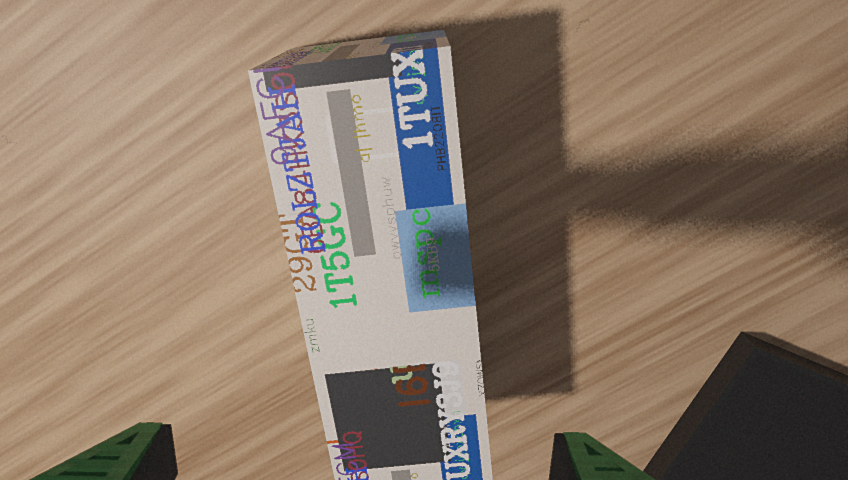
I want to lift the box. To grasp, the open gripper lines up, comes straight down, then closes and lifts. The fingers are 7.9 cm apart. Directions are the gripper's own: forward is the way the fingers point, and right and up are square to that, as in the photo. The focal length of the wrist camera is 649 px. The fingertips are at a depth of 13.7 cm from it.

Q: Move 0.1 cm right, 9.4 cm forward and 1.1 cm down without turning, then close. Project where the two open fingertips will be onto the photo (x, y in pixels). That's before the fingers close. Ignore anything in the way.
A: [276, 295] and [500, 300]

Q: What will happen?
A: It's held firmly, and lifts cleanly.

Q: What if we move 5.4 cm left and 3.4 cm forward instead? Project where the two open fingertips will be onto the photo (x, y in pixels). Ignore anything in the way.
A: [13, 354] and [320, 362]

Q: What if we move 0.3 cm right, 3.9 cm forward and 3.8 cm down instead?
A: [249, 463] and [523, 470]

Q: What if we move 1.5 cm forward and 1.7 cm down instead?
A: [205, 462] and [532, 470]

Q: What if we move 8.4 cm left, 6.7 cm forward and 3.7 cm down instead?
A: [3, 396] and [246, 402]

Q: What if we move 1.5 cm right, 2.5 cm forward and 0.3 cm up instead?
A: [272, 372] and [594, 380]

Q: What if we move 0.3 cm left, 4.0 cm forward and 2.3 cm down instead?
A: [224, 418] and [505, 425]

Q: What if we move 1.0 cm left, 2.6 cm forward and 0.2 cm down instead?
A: [172, 384] and [489, 391]
